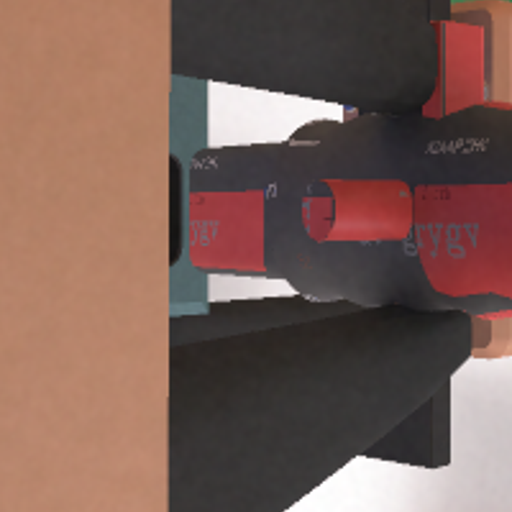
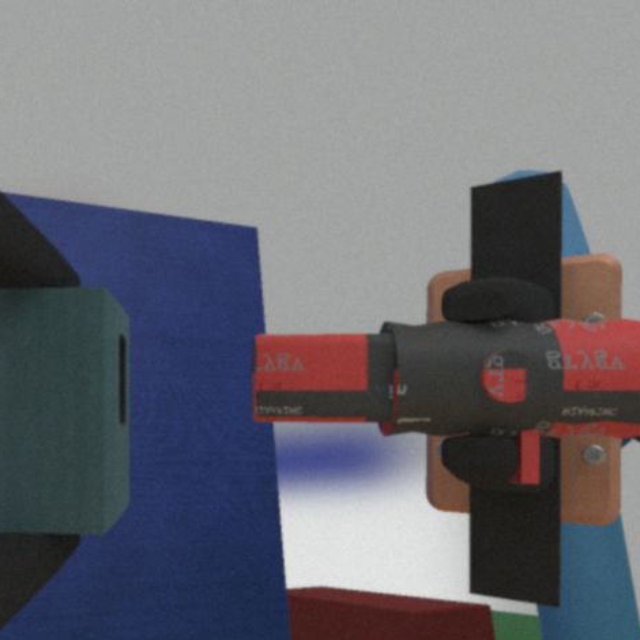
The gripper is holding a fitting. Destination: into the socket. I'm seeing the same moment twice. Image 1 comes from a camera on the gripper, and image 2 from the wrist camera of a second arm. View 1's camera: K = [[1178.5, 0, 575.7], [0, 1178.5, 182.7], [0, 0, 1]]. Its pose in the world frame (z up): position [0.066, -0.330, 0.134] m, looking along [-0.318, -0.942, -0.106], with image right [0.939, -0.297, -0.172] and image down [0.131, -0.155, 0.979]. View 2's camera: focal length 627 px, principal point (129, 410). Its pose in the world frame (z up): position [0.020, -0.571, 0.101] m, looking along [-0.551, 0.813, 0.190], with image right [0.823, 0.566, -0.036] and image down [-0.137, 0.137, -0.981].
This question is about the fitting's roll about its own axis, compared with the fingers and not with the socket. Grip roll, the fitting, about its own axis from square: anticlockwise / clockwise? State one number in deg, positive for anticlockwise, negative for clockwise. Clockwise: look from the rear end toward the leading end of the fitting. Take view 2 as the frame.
0.0
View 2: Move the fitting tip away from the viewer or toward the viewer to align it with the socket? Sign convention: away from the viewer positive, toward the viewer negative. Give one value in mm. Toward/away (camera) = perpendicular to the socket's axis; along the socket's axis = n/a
0.2
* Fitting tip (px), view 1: (226, 210)
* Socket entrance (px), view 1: (143, 210)
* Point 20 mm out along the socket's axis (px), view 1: (207, 210)
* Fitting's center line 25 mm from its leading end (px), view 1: (330, 210)
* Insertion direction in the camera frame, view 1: [-0.69, 0.01, 0.72]
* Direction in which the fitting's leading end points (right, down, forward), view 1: [-0.69, 0.02, 0.72]
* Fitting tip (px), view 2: (253, 379)
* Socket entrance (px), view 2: (122, 379)
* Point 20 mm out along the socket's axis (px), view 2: (227, 379)
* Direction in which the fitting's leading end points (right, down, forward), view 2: [-0.99, 0.00, 0.11]
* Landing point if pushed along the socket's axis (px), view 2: (122, 379)
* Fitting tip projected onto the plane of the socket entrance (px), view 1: (144, 210)
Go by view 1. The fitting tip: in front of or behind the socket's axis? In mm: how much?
0.2 mm behind
